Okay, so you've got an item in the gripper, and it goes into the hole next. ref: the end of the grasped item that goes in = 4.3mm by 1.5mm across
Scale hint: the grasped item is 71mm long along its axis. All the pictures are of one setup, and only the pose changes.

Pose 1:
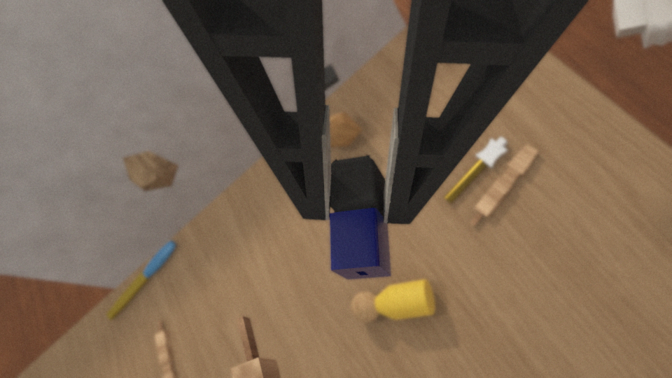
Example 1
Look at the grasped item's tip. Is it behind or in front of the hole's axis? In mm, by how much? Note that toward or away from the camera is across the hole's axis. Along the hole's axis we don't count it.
Behind, 20 mm

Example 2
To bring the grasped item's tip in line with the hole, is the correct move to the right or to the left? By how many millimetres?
Right, 26 mm
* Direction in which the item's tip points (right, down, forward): [-0.32, -0.85, 0.43]

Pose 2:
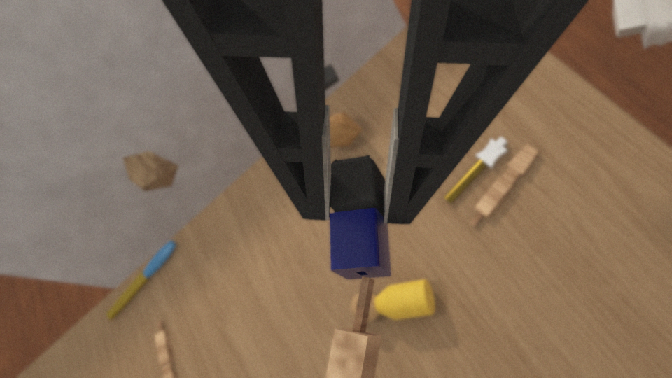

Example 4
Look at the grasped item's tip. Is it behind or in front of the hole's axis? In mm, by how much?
In front, 1 mm

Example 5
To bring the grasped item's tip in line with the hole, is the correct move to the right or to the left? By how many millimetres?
Left, 1 mm
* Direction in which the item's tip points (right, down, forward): [0.19, -0.96, 0.20]

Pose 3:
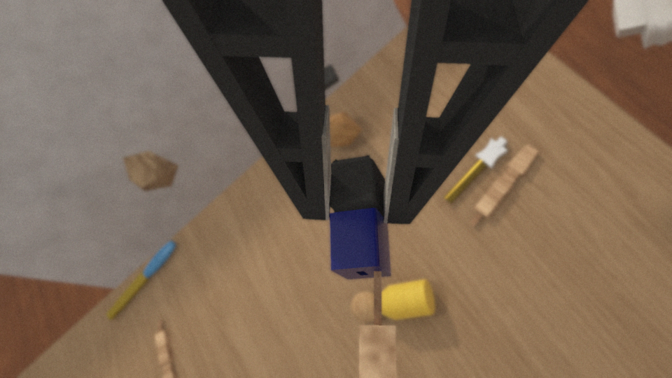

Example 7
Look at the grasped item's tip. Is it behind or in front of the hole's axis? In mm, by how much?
In front, 1 mm

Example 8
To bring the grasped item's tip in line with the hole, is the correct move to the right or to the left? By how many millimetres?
Left, 3 mm
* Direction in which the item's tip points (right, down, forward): [0.03, -0.93, 0.37]

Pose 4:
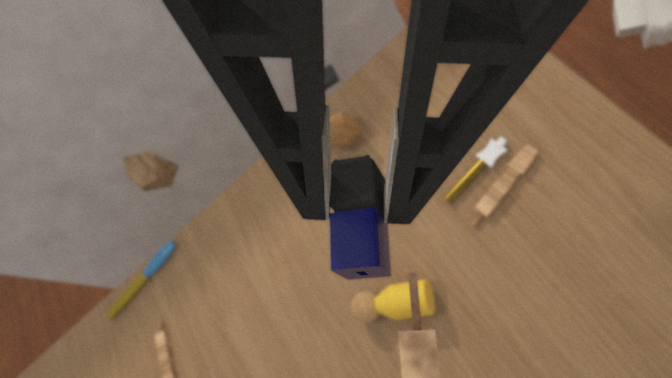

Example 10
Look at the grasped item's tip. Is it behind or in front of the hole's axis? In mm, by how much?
In front, 2 mm

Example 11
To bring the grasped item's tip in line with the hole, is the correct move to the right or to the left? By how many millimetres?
Left, 10 mm
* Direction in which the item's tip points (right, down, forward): [-0.04, -0.96, 0.29]

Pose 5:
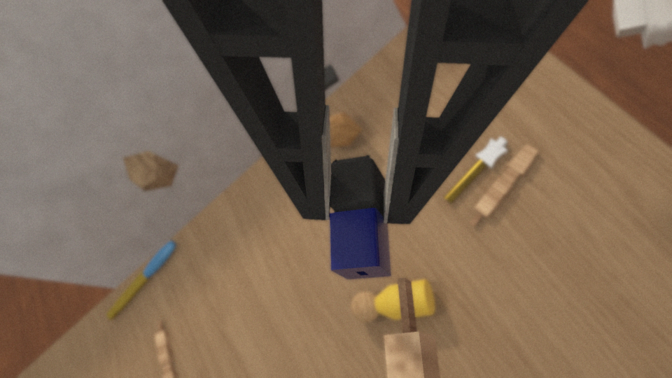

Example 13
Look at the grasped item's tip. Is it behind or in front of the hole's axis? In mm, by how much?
In front, 2 mm

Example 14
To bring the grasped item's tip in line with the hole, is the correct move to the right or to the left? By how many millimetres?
Left, 8 mm
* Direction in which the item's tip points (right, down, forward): [-0.05, -0.91, 0.40]

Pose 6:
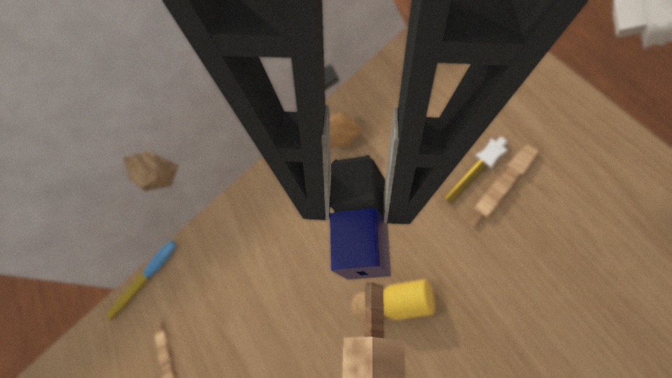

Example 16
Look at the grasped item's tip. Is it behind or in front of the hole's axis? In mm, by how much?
In front, 1 mm

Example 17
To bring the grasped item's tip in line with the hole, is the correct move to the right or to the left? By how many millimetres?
Left, 2 mm
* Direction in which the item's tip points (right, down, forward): [0.03, -0.93, 0.38]

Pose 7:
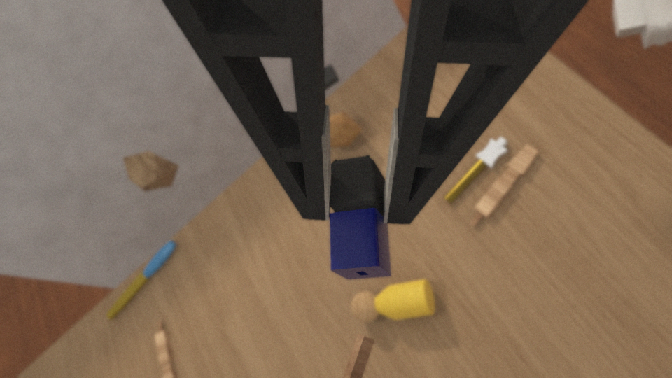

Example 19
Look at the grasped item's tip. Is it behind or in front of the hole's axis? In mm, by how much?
Behind, 1 mm

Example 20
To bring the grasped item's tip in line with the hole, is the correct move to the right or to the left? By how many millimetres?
0 mm
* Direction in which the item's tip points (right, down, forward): [0.35, -0.89, 0.27]

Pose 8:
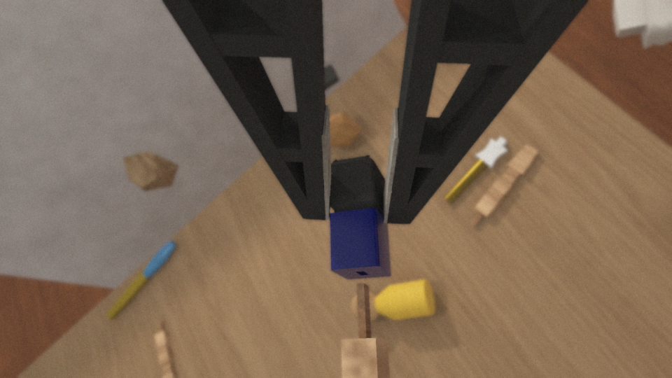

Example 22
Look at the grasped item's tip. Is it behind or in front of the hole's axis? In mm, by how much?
0 mm

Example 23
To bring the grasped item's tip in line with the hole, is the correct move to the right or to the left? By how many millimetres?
0 mm
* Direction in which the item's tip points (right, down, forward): [-0.03, -0.94, 0.35]
